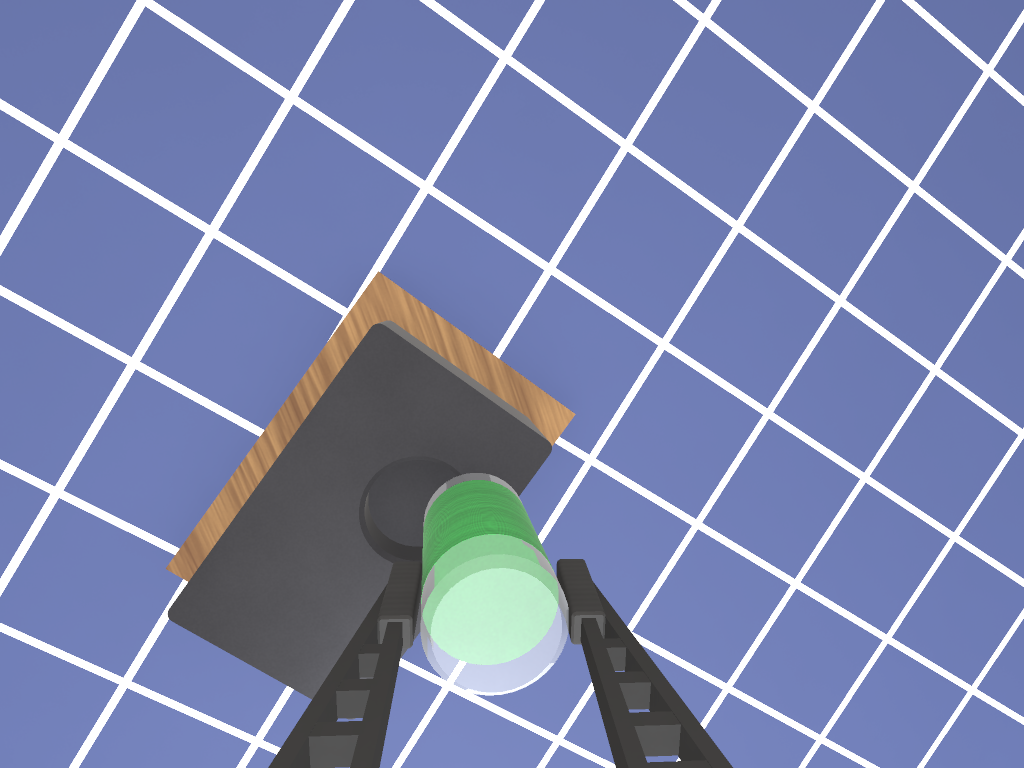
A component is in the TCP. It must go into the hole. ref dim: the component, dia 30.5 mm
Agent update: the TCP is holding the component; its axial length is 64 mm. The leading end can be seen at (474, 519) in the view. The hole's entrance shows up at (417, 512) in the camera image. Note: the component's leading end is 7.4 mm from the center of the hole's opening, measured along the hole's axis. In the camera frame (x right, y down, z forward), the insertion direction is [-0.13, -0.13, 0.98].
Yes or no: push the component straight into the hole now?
No. Move the component 17.0 mm left and 1.5 mm toward the camera. Then guide it straight in.

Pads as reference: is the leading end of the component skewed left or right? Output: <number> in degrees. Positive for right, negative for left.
-4.2

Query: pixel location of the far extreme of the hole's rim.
(421, 562)

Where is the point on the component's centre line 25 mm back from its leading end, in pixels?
(481, 552)

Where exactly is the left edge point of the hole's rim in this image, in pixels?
(364, 517)

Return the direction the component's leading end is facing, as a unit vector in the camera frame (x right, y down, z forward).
[-0.13, -0.13, 0.98]

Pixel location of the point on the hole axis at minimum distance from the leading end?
(417, 520)

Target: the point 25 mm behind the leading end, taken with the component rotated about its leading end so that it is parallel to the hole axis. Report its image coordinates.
(481, 552)

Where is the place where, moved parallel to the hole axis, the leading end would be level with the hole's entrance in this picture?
(472, 511)
